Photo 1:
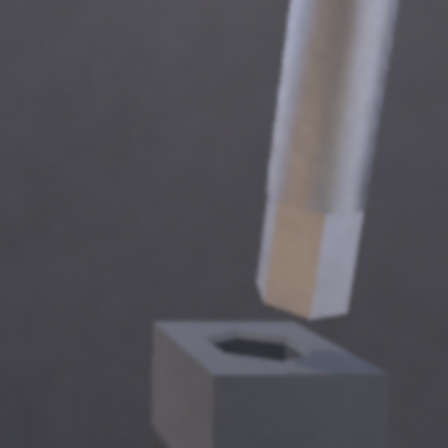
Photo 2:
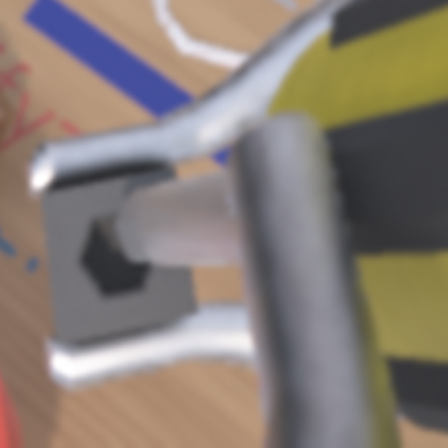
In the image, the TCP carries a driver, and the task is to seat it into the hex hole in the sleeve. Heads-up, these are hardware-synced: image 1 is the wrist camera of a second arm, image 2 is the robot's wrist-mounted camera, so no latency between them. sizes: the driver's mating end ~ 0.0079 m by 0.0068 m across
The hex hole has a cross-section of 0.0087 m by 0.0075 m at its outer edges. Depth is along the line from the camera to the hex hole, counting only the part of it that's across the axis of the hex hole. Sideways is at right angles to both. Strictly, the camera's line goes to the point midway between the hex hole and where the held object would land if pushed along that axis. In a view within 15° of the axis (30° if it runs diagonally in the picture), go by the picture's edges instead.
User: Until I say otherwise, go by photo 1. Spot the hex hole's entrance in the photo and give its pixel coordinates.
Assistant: (257, 344)

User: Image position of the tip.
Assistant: (299, 301)

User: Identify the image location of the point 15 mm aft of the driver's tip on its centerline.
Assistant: (322, 142)

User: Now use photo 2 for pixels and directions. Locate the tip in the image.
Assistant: (146, 226)

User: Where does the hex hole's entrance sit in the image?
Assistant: (118, 253)

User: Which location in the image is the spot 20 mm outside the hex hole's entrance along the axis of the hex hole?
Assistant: (118, 260)

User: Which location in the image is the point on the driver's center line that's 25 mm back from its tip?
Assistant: (215, 217)

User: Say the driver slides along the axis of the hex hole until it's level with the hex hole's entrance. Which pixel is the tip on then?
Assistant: (145, 225)

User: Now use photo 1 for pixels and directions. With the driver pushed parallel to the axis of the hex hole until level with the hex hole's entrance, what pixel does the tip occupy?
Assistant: (299, 356)

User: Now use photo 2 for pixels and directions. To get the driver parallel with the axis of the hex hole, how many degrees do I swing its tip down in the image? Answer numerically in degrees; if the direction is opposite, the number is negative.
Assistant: -2

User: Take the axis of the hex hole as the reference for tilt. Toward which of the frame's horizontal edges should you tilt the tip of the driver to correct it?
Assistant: Toward the top edge

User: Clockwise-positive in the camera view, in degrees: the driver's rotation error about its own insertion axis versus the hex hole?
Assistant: 15°

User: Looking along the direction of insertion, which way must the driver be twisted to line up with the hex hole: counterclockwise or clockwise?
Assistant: counterclockwise

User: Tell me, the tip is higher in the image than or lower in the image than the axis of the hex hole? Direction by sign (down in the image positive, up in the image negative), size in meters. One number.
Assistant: -0.0028

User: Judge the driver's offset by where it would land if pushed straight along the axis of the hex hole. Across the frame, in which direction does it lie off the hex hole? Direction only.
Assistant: right

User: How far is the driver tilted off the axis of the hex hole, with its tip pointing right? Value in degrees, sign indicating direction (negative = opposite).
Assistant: -15

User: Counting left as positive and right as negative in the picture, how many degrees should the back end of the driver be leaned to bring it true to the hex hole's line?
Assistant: 15°

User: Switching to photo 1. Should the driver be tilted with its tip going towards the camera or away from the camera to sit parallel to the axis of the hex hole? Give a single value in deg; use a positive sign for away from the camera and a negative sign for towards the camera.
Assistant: -14
